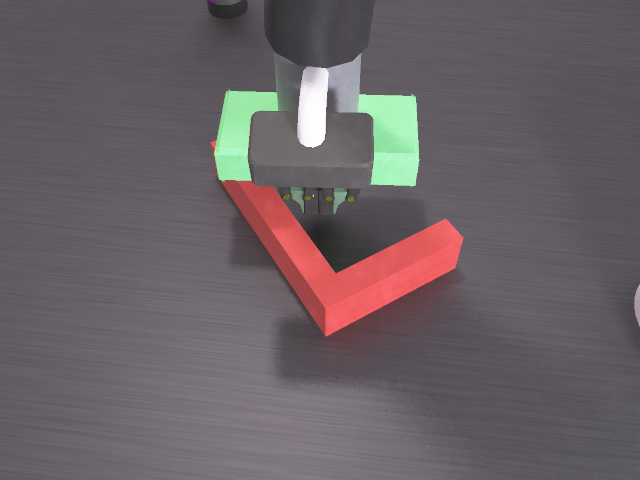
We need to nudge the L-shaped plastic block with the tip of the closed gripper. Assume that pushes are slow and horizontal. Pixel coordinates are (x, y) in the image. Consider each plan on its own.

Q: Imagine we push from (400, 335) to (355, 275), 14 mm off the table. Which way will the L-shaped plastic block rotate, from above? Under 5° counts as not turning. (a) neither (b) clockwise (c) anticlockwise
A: a

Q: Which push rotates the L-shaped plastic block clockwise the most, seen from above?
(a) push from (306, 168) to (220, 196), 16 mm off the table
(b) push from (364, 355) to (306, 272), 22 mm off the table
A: (b)
